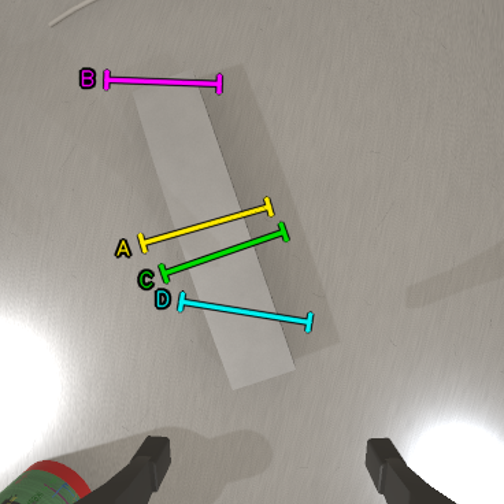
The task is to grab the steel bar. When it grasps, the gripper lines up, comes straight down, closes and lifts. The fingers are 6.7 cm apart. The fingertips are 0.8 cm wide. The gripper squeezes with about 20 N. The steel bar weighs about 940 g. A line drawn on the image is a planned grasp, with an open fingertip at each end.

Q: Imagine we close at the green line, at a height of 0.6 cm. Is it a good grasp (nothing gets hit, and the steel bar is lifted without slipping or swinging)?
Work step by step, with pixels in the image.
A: Open fingertips: (164, 273) and (283, 231)
Way in: clear.
The fingers overlap it by 1.5 cm from their tips.
Width at the pads: 3.3 cm
Once gripped, the pads press on it head-on.
Weight: about 940 g
Center of mass: (212, 225), 1.5 cm horizontally from the middle of where it's gripped
The pads can hold that.
Answer: Yes.
